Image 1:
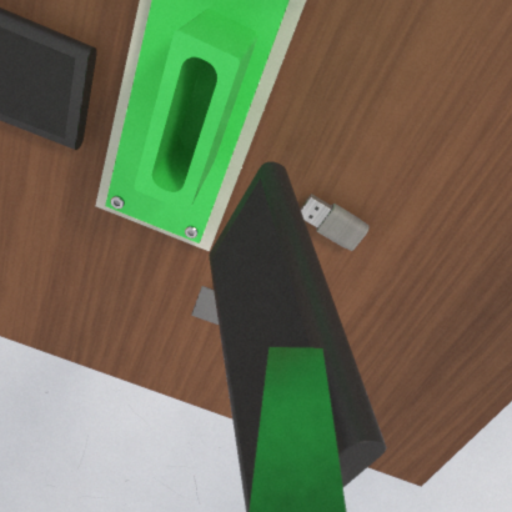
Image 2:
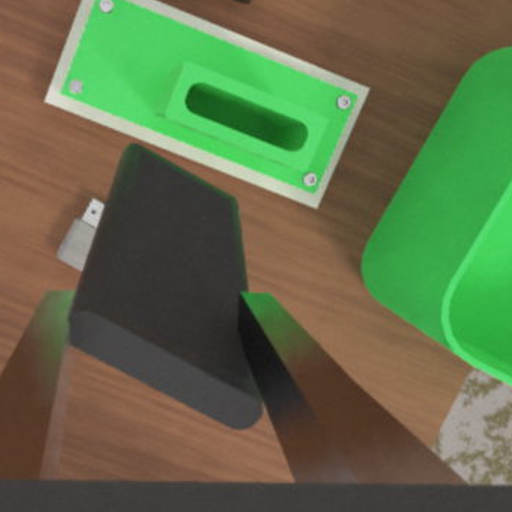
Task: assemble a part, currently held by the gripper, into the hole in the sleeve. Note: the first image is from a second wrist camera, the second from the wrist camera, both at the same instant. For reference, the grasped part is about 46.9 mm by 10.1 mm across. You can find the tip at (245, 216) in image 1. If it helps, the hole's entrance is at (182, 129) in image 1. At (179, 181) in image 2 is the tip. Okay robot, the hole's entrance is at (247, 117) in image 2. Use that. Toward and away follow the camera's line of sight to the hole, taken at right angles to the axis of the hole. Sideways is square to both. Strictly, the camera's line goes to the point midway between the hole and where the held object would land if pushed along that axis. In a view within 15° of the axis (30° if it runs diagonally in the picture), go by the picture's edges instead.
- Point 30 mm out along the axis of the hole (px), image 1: (158, 162)
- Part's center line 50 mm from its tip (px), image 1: (269, 318)
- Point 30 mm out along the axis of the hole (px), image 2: (269, 118)
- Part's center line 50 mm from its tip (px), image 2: (174, 247)
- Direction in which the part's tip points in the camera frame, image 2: [0.14, -0.42, 0.90]
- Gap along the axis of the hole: 10.4 mm
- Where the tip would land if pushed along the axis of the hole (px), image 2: (176, 178)
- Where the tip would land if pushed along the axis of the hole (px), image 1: (249, 203)

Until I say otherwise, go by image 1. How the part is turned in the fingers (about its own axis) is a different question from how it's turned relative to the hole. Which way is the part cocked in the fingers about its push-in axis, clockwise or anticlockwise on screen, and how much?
clockwise, 28°

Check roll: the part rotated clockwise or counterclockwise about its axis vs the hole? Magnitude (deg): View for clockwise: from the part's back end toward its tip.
Clockwise, 8°

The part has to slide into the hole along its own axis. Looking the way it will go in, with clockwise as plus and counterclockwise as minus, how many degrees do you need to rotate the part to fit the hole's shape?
-8°

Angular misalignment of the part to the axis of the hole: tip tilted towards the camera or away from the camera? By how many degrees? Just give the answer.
Towards, 1°

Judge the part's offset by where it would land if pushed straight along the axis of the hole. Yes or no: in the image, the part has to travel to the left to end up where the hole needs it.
Yes

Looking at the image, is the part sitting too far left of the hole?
No

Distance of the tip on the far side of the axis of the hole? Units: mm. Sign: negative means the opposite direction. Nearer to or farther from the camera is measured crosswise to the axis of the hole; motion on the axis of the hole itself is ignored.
12.9

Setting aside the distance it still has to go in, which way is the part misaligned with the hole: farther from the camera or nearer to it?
Farther

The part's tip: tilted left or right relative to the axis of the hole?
Left

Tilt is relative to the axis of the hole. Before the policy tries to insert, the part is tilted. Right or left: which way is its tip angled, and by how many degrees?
Left, 19 degrees
